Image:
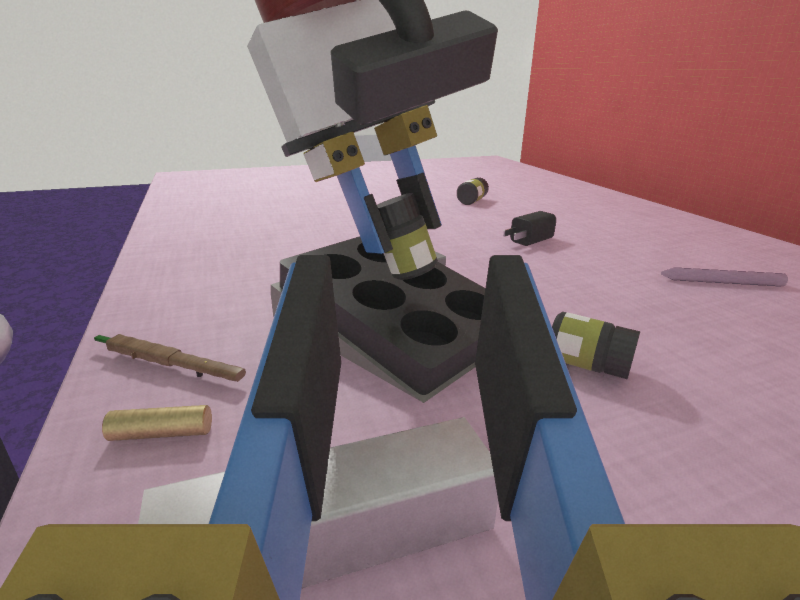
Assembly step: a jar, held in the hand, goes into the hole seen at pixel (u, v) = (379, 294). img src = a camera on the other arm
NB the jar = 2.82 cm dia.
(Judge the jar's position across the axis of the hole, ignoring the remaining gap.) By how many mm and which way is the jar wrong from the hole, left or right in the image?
19.3 mm right

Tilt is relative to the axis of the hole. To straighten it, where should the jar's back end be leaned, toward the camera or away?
It should be leaned toward the camera.

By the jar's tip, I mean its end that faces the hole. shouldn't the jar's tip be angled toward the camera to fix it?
no

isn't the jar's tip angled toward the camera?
yes

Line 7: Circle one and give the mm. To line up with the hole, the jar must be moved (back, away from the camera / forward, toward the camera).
Forward, toward the camera, 5.4 mm

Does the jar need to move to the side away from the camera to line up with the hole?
No

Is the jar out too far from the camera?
Yes

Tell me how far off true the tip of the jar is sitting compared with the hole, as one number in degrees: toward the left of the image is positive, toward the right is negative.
-29°

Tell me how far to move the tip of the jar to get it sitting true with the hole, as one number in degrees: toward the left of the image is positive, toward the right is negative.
29°

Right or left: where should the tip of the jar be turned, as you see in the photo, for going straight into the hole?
left
